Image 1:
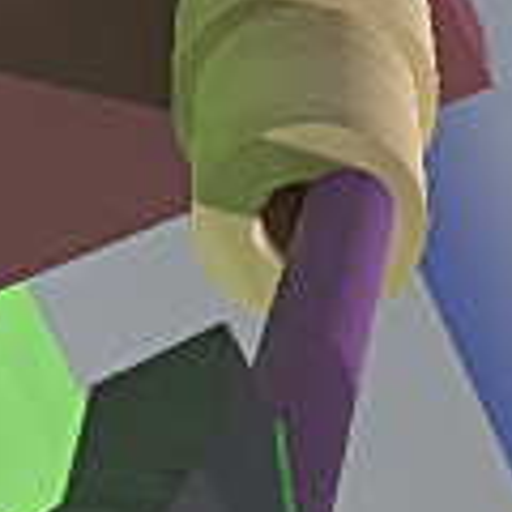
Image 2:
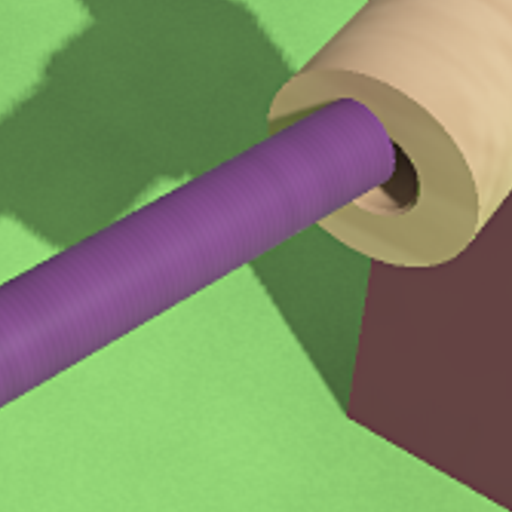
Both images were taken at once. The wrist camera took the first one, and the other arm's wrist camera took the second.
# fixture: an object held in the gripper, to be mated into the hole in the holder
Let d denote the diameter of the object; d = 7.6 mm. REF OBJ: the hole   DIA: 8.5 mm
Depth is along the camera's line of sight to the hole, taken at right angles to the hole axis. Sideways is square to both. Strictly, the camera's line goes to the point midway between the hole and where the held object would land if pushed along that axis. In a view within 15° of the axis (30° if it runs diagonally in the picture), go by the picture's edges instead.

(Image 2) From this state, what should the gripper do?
Swing the object's back end 15° right and 6° closer to the camera, pivoting on its tip. Move the object 2.1 mm right and 3.3 mm farther from the camera. Then push it straight in.
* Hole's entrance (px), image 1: [309, 227]
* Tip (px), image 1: [349, 211]
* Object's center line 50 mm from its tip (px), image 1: [288, 440]
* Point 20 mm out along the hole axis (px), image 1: [313, 365]
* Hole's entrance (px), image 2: [369, 169]
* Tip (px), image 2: [360, 140]
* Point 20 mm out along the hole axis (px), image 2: [235, 319]
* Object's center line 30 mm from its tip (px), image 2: [61, 311]
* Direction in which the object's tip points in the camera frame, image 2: [0.81, -0.38, 0.44]
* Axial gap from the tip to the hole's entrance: 1.2 mm
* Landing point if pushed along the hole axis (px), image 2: [368, 132]
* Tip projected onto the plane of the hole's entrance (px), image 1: [348, 204]
